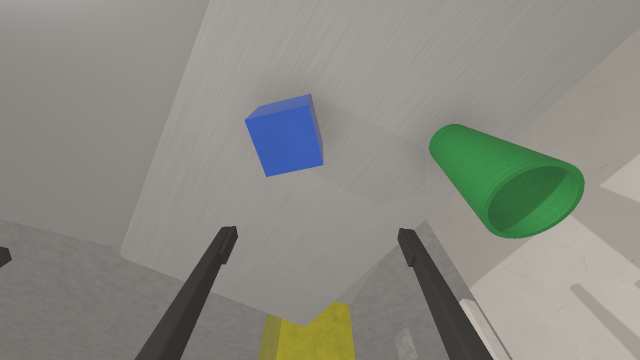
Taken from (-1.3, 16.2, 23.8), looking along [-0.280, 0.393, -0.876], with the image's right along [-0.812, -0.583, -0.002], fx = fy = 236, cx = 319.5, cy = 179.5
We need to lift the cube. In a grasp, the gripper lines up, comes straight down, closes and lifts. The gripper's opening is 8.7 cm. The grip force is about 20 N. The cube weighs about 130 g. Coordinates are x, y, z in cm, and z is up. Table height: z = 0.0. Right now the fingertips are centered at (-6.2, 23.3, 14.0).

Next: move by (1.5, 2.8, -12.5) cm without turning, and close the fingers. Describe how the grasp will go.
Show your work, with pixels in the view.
Open fingertips: (249, 160) and (334, 161)
Their height above the table: 1.5 cm
Way in: clear.
The fingers overlap it by 3.7 cm from their tips.
They meet a corner or a slope.
That's too steep for friction to hold.
Answer: It slips out as the fingers close.

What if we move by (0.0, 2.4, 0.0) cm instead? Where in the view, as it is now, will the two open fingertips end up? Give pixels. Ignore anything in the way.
(219, 256) and (368, 258)

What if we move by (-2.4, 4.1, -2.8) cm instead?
(253, 254) and (370, 256)

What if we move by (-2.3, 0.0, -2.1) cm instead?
(279, 225) and (414, 227)

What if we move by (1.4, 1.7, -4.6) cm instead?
(229, 193) and (349, 195)
